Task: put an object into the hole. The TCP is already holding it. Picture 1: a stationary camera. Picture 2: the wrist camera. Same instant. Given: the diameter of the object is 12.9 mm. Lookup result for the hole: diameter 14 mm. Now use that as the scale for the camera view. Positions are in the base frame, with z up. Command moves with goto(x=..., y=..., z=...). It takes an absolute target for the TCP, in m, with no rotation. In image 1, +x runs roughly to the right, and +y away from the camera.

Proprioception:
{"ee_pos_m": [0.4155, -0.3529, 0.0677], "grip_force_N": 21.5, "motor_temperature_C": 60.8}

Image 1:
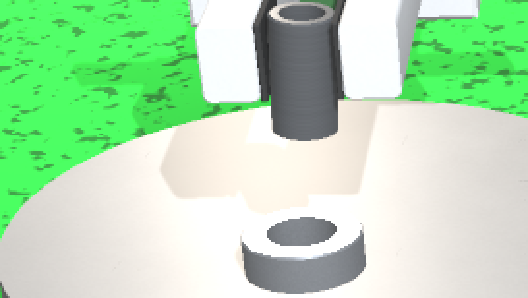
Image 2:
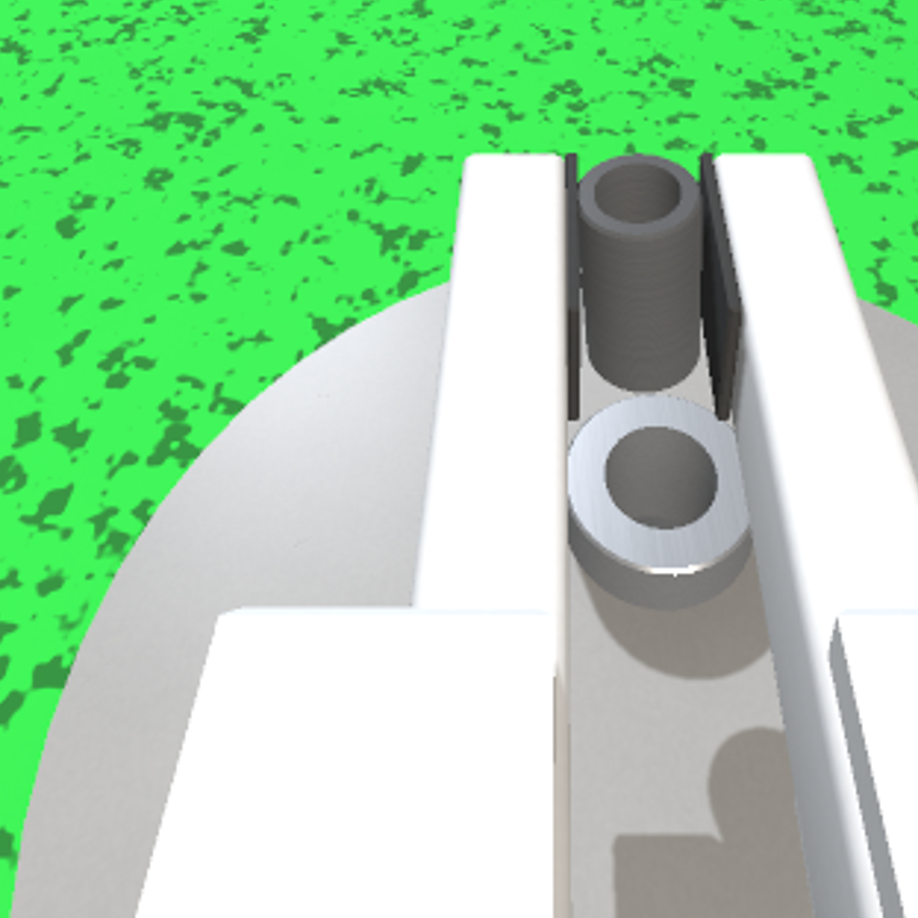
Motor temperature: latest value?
60.8 C
